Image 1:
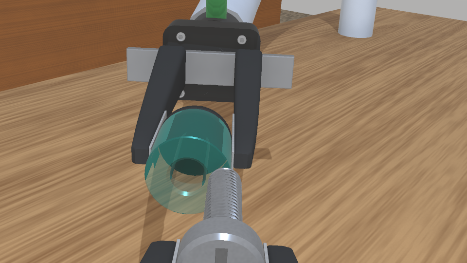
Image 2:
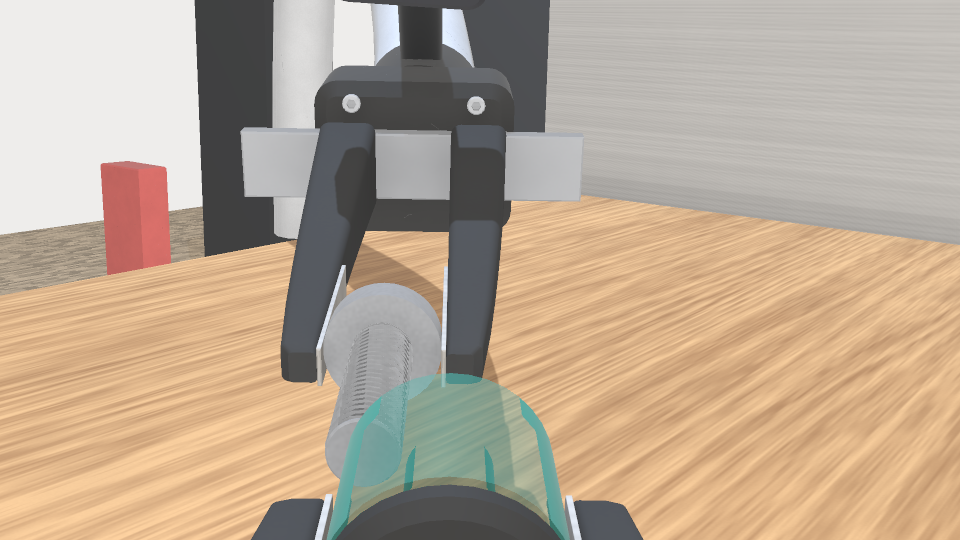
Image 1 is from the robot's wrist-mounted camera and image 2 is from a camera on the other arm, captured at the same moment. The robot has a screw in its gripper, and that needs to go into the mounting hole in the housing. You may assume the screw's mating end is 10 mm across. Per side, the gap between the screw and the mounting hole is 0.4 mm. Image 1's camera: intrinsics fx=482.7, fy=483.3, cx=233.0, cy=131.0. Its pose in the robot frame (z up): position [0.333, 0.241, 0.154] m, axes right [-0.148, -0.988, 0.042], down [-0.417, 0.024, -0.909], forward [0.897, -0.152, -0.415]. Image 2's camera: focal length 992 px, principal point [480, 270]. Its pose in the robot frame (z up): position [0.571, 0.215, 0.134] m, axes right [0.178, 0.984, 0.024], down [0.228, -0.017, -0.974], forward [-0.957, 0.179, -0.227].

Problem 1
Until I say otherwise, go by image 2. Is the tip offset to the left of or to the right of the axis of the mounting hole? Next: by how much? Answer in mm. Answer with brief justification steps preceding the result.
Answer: Tip at [362, 454], mounting hole at [449, 468]
Gap along the axis ≈ 2.9 mm
Pushed straight in, it lands at [360, 465]
Its miss has a component of 89.0 px left
Scale that way ≈ 8.08 px/mm
Offset = 89.0 / 8.08 = 11.0 mm
=> 11.0 mm left
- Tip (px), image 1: [224, 182]
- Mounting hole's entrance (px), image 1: [187, 177]
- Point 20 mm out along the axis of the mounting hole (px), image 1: [180, 211]
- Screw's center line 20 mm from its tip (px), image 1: [222, 218]
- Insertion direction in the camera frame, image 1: [0.00, -0.36, 0.93]
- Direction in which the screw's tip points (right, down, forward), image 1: [0.00, -0.36, 0.93]
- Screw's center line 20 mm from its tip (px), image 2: [375, 389]
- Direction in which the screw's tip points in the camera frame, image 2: [0.02, 0.29, -0.96]
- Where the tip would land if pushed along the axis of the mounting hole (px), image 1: [224, 177]
